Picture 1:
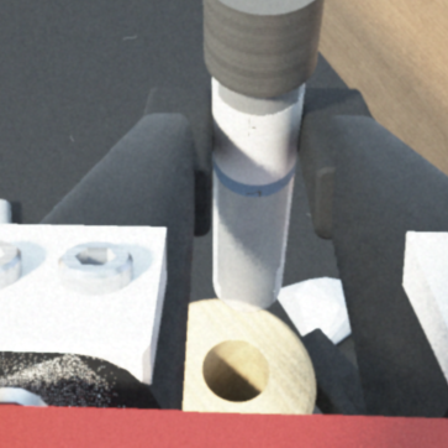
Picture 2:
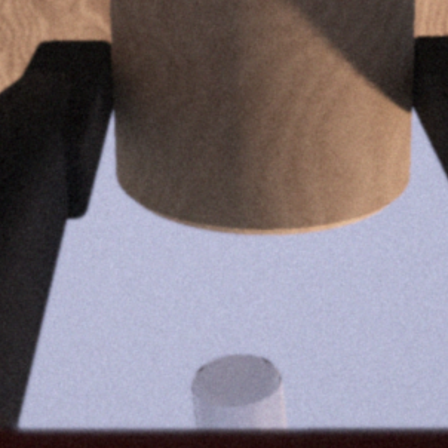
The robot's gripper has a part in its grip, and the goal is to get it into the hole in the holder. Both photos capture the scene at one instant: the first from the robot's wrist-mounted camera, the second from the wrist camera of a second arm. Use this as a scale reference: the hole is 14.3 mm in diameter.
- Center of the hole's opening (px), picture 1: (235, 370)
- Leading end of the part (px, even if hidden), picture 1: (247, 284)
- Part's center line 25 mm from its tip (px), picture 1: (251, 211)
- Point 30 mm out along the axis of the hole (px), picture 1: (246, 290)
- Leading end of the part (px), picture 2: (235, 375)
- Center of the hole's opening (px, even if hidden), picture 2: (241, 178)
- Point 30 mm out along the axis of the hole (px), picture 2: (243, 381)
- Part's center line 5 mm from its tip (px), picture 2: (239, 407)
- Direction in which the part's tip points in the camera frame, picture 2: [-0.11, -0.98, -0.19]
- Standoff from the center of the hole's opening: 29.7 mm
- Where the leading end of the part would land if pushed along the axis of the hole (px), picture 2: (233, 174)
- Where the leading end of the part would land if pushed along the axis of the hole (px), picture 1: (236, 363)
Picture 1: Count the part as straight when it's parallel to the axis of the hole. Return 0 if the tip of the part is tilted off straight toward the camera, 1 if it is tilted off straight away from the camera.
1
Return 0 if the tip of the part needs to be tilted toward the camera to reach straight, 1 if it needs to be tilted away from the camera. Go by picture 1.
0
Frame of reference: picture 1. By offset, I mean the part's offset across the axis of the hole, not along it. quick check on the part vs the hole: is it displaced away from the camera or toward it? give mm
away from the camera, 1.6 mm
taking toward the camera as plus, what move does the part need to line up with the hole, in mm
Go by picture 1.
+1.6 mm
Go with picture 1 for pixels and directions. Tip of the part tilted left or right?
Right
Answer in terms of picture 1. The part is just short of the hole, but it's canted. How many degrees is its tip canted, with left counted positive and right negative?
-2°
